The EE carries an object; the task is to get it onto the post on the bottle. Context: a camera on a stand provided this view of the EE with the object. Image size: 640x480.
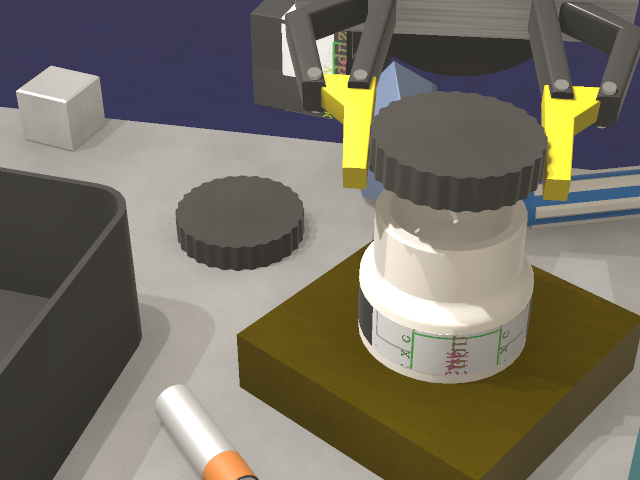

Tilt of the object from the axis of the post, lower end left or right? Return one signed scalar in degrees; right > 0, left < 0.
-1
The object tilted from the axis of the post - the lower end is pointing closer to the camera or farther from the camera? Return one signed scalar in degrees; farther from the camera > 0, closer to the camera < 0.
-1
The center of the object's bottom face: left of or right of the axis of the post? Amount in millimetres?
Right, 0.2 mm
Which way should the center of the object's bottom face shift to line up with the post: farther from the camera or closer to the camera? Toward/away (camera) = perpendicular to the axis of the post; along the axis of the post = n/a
Farther
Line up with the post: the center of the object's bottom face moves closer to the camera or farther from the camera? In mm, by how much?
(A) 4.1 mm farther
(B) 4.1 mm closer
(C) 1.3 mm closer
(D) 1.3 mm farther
A
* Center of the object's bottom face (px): (455, 164)
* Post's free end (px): (451, 207)
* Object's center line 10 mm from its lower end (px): (458, 136)
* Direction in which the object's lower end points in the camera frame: [-0.03, 0.82, 0.57]
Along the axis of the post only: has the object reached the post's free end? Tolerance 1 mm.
No
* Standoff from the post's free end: 19.2 mm
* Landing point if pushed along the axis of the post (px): (451, 214)
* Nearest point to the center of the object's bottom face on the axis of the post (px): (455, 157)
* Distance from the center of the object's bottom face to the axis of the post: 4.1 mm
